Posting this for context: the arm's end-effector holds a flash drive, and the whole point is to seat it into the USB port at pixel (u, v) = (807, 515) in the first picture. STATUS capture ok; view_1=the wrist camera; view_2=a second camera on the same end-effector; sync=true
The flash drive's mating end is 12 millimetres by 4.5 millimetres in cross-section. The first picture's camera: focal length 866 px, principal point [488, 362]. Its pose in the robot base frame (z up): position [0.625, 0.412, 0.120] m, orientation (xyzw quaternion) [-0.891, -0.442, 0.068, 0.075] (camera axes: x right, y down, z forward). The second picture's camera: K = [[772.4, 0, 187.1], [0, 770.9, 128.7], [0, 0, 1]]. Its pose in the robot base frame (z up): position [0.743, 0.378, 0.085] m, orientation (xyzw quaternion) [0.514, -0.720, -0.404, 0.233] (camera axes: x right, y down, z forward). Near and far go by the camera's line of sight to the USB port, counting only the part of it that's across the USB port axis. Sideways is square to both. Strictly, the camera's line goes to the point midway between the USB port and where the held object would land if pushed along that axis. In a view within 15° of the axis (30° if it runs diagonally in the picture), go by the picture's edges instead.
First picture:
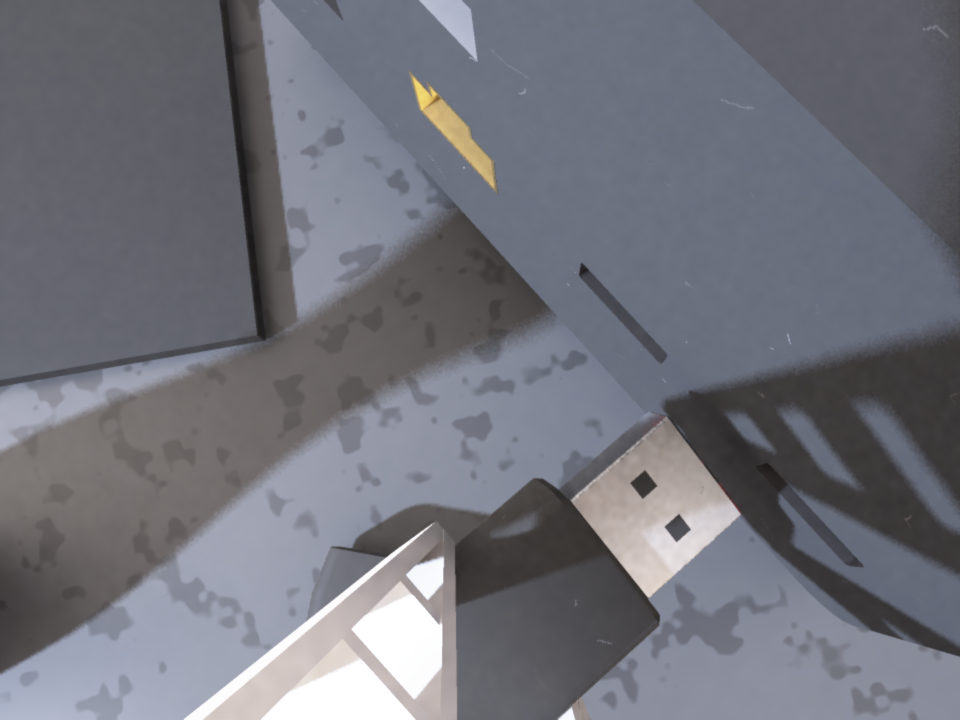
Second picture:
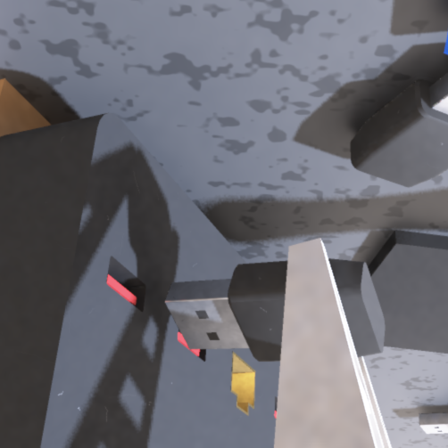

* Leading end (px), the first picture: [696, 461]
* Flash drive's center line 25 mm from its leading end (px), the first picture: [491, 642]
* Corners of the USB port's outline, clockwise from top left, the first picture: [754, 466], [767, 462], [865, 567], [846, 565]
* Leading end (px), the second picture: [180, 316]
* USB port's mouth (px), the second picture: [127, 284]
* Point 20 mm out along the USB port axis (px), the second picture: [241, 271]
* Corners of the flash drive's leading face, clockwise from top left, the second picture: [171, 281], [195, 329], [188, 350], [163, 302]
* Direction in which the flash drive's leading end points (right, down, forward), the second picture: [-0.90, 0.14, 0.41]
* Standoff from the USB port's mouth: 5 mm
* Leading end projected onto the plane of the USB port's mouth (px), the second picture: [155, 318]
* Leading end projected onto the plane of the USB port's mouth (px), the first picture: [733, 428]
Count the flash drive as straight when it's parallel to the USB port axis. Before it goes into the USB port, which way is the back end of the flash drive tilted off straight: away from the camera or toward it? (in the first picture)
The back end is tilted 3° toward the camera.
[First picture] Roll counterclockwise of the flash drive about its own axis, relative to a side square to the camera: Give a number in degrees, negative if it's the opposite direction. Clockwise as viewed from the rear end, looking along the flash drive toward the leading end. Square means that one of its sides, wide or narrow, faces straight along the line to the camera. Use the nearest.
-24
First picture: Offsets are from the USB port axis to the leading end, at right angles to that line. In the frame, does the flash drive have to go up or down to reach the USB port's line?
It has to go down in the frame.
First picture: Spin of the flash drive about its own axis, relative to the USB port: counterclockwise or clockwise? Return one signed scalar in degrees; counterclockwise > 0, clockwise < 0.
-21
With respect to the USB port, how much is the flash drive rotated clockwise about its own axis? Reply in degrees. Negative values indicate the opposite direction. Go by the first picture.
21
